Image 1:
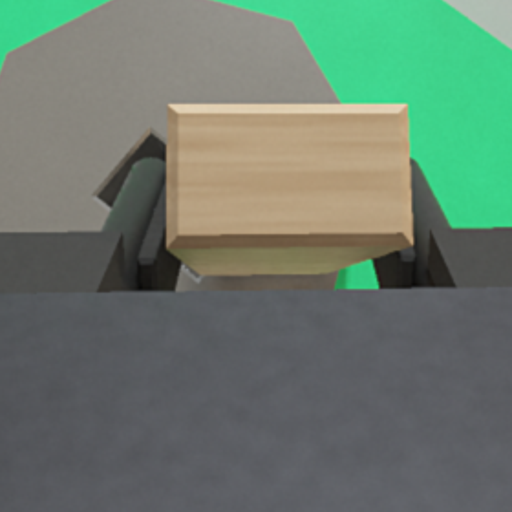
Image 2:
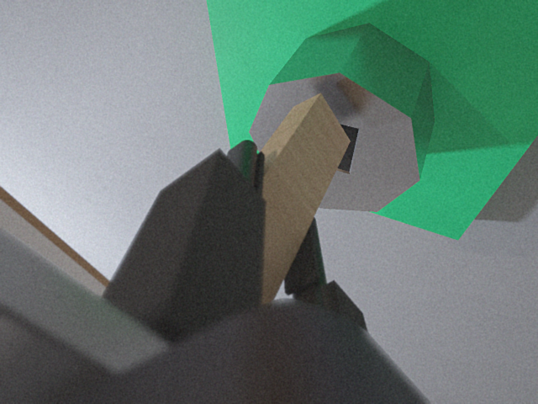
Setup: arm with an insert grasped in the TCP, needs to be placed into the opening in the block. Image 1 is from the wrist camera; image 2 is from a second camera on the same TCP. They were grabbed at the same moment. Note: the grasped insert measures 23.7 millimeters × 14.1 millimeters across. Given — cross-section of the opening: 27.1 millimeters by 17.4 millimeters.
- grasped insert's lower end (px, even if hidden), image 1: x=263, y=238
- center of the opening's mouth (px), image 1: x=173, y=203
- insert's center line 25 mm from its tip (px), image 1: x=268, y=226
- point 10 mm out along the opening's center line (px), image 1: x=166, y=194
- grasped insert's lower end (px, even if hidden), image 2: x=322, y=122
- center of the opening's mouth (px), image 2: x=335, y=147
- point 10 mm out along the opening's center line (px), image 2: x=328, y=161
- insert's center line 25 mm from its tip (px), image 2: x=301, y=158
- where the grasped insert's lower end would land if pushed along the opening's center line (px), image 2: x=329, y=110
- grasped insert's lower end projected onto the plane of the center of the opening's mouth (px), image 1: x=264, y=243
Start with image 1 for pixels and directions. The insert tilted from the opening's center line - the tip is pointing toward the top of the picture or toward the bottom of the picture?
up
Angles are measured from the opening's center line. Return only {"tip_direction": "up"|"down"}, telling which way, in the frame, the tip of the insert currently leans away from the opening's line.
{"tip_direction": "up"}
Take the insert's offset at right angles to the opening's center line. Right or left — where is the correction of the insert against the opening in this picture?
Left
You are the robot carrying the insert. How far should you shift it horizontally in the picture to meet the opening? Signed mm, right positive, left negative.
-19 mm
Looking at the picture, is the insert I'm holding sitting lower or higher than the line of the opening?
lower
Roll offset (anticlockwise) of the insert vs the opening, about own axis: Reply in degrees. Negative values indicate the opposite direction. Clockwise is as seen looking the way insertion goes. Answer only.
+39
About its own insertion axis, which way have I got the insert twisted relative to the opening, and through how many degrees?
Counterclockwise, through 39 degrees.
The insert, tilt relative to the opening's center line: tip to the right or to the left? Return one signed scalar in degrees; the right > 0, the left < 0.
-3
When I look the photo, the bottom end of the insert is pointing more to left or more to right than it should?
left
